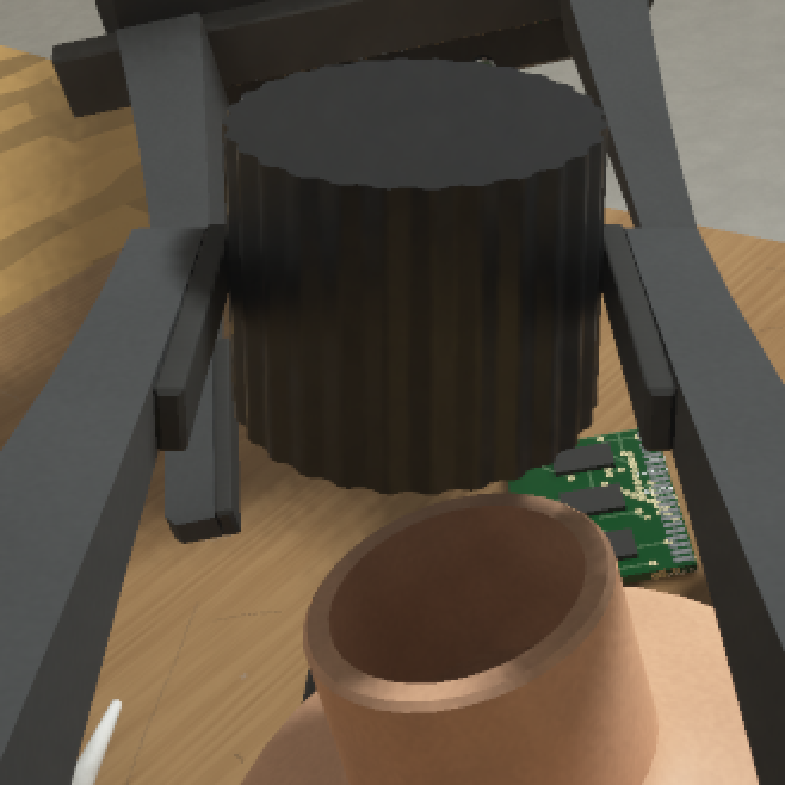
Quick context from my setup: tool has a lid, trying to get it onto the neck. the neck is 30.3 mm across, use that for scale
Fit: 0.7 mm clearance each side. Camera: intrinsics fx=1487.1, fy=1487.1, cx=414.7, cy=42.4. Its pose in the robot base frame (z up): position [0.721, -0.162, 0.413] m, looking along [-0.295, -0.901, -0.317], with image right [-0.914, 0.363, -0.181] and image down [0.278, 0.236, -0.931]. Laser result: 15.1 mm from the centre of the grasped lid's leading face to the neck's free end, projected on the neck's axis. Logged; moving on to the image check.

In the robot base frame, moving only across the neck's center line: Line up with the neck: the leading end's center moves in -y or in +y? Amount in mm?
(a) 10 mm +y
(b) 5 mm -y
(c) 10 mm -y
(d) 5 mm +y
a
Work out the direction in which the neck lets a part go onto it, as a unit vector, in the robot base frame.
[-0.06, 0.07, -1.00]
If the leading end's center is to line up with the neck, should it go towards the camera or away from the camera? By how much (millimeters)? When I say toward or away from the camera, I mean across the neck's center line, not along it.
Towards, 11 mm
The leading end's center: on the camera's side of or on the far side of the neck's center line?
Far side
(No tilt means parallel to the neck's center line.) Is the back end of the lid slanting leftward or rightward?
It slants rightward.
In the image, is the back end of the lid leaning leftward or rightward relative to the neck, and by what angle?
Rightward, 15°
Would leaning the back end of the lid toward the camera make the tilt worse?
Yes
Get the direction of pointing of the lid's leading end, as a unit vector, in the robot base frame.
[0.18, -0.04, -0.98]
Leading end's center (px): [415, 390]
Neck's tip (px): [456, 587]
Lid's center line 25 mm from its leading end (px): [415, 151]
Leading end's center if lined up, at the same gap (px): [414, 449]
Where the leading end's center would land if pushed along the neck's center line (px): [454, 520]
